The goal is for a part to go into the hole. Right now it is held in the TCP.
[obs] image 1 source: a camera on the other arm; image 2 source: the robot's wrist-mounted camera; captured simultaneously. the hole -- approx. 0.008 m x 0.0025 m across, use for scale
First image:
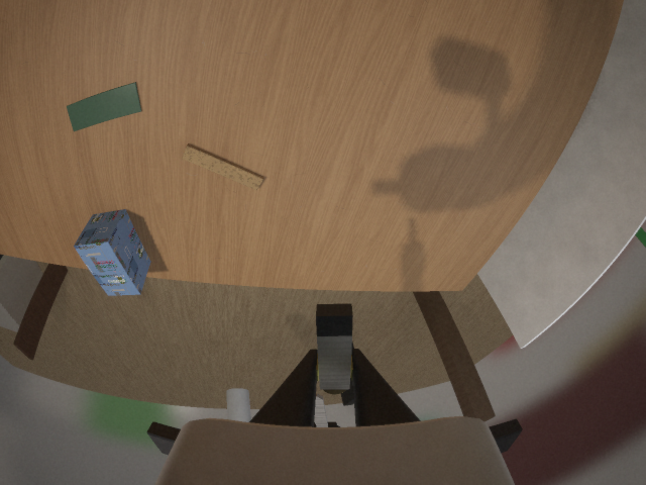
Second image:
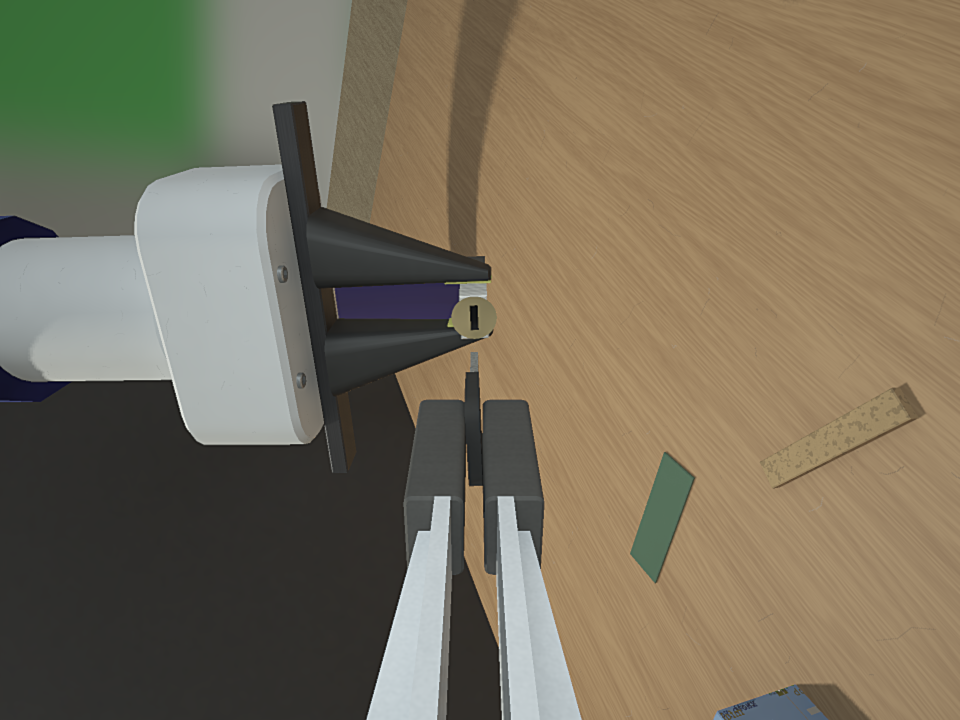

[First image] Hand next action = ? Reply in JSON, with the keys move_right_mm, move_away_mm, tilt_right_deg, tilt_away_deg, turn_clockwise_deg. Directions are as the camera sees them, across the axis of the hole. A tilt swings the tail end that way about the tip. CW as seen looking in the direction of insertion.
{"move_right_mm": 10.0, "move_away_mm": -0.4, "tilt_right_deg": -4, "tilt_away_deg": 0, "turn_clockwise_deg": 0}
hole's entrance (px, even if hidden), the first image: [334, 383]
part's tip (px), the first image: [314, 394]
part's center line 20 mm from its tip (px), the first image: [319, 415]
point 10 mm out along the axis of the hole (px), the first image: [334, 395]
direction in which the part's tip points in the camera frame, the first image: [-0.10, -0.93, -0.35]
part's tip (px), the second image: [475, 360]
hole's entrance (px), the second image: [474, 317]
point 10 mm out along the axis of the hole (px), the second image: [474, 330]
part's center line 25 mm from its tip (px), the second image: [474, 394]
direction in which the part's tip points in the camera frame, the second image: [0.01, -0.35, 0.94]
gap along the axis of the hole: 9.2 mm
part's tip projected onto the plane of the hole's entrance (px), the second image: [474, 348]
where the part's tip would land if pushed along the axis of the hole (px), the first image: [313, 383]
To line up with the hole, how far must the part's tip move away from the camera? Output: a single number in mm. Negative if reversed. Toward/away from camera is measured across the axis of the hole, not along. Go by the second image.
-10.0
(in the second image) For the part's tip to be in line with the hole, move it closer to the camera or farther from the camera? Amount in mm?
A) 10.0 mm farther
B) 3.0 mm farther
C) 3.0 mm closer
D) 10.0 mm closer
D
